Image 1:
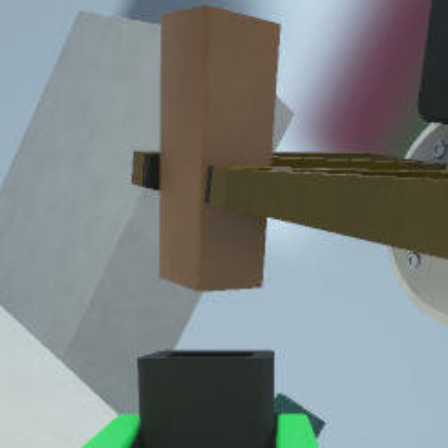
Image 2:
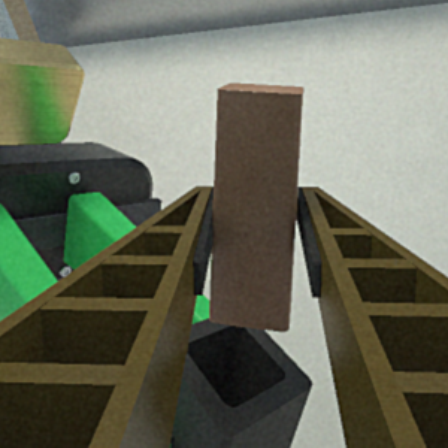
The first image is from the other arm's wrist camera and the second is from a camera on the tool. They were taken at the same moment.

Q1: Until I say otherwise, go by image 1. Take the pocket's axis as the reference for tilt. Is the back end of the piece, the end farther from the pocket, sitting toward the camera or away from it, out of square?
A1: Toward the camera

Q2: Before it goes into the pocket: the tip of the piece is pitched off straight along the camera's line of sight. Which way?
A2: Away from the lens

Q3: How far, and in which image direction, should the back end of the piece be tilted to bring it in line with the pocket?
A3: 3° to the left

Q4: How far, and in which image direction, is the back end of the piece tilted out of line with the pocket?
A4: 3° to the right

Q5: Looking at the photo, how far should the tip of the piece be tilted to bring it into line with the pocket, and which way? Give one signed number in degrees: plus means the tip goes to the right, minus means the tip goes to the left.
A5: 3°
